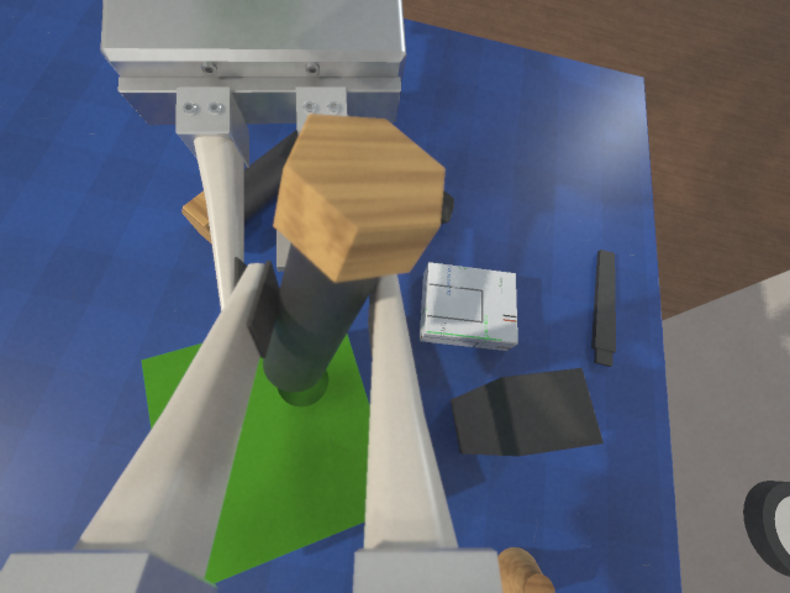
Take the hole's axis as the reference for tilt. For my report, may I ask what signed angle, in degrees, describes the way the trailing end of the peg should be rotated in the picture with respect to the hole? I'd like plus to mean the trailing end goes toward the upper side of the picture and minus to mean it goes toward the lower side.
-12°
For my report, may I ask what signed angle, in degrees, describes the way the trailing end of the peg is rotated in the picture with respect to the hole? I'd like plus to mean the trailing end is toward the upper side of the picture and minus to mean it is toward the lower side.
+12°
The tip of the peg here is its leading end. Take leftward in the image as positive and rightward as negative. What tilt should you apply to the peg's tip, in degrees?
-13°
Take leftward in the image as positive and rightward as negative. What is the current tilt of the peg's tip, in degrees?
13°
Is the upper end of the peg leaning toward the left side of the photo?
No
